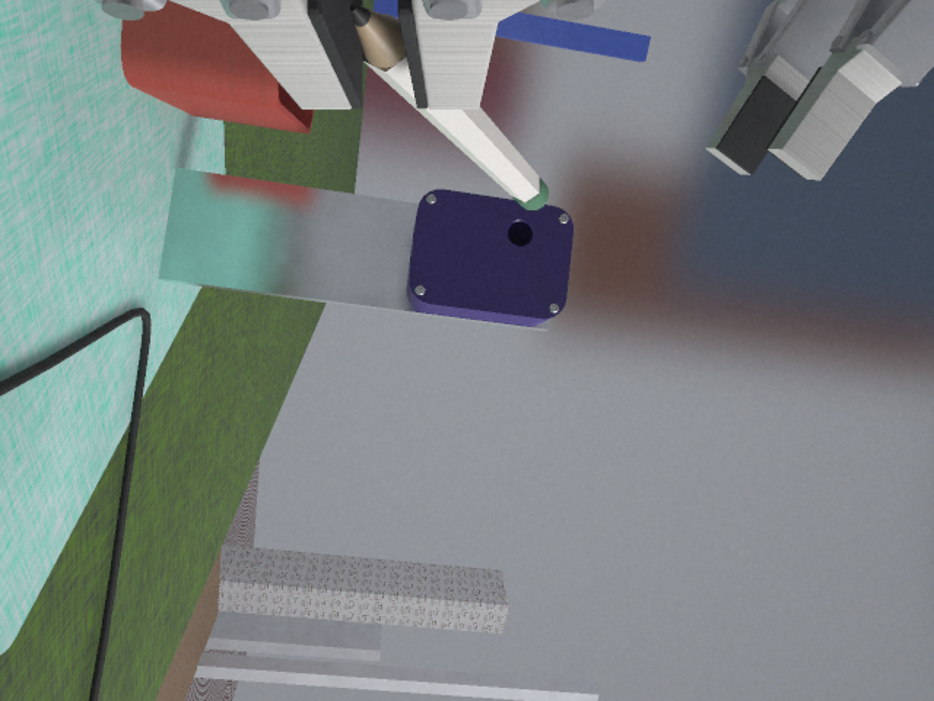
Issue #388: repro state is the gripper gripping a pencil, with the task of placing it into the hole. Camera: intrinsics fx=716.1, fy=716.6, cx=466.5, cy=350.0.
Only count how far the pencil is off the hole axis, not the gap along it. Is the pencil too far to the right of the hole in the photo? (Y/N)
N
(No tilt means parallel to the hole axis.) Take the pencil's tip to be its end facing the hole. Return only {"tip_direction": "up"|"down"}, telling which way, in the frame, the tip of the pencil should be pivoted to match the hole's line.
{"tip_direction": "down"}
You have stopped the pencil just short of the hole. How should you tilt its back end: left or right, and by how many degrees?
Right, 25°
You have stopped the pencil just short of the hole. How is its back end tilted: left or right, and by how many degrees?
Left, 25°
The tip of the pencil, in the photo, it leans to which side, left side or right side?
right
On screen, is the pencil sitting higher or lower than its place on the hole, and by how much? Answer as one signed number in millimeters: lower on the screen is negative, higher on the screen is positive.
-7.5 mm
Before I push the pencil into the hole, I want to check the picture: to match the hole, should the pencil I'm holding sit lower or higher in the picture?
higher
